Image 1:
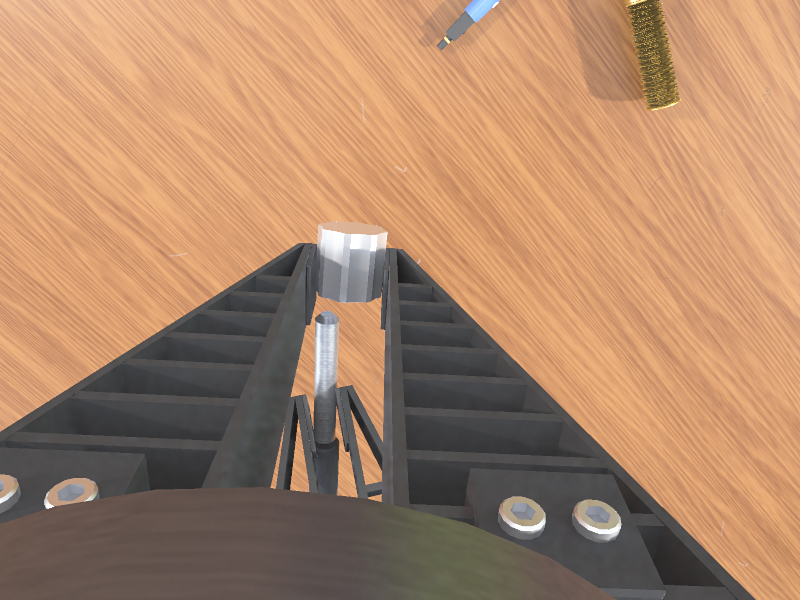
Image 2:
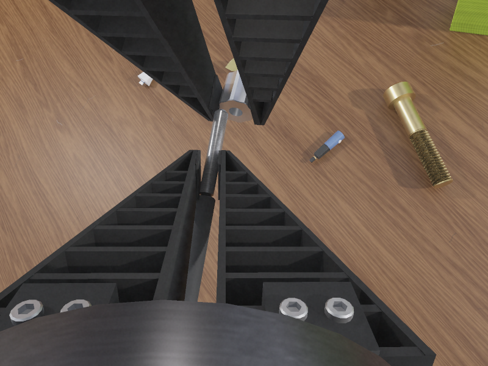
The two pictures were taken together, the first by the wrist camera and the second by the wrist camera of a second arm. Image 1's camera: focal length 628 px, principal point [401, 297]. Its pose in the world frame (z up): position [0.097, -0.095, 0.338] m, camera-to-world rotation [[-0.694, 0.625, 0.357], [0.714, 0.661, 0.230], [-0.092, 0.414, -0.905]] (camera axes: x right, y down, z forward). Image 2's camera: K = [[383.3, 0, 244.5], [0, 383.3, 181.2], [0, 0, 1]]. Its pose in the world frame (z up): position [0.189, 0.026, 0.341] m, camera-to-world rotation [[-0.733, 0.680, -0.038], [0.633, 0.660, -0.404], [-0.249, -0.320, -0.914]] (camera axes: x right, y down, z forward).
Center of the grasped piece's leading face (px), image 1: [347, 293]
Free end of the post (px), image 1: [327, 313]
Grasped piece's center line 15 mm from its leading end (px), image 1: [352, 236]
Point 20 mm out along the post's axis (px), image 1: [328, 239]
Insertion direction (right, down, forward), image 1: [-0.07, 0.90, 0.43]
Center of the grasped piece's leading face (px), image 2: [235, 111]
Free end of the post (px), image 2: [221, 110]
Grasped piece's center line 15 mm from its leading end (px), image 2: [242, 86]
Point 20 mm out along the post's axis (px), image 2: [229, 71]
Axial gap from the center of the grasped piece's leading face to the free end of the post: 3.0 mm
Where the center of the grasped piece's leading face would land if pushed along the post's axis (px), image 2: [234, 117]
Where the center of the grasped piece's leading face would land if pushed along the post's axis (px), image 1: [347, 304]
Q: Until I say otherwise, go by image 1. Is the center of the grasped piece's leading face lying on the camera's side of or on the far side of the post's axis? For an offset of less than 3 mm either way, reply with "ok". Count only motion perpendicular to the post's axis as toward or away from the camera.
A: Far side
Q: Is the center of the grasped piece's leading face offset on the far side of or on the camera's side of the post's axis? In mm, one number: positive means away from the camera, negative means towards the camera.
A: 5.9
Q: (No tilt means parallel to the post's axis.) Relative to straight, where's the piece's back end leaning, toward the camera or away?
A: It's leaning away from the camera.
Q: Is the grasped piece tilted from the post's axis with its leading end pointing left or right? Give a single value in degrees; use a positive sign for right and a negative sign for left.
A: -2
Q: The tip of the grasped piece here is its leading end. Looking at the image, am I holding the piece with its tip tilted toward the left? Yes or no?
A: Yes
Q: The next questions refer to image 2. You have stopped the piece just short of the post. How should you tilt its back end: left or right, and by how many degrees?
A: Left, 4°
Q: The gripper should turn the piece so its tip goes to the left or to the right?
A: So the tip goes to the right.
